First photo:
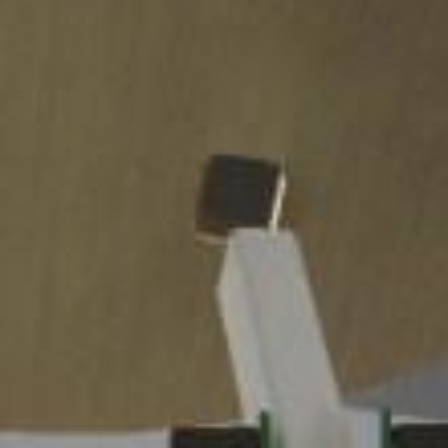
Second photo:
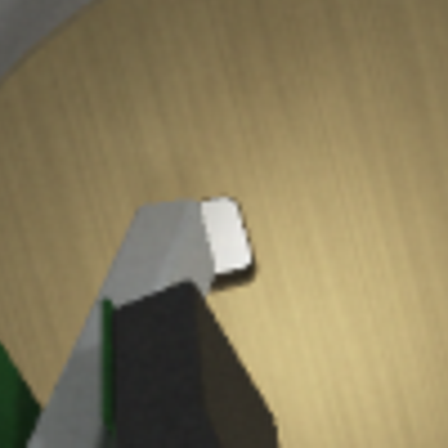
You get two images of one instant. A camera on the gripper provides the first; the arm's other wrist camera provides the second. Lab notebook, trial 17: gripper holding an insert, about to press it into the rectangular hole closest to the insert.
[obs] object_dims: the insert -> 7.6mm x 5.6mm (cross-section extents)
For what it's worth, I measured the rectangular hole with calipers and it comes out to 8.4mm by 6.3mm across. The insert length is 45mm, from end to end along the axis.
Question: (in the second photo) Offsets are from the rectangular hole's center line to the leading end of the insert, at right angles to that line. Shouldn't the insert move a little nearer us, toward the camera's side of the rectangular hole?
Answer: No

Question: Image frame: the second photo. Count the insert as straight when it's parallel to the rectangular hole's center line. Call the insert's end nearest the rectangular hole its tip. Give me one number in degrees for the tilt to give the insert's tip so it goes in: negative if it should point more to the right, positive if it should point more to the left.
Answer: +10.7°

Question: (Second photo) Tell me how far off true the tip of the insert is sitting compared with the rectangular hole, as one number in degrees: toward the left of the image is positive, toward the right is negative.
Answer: -10.7°

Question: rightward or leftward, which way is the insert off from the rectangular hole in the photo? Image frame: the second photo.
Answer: leftward
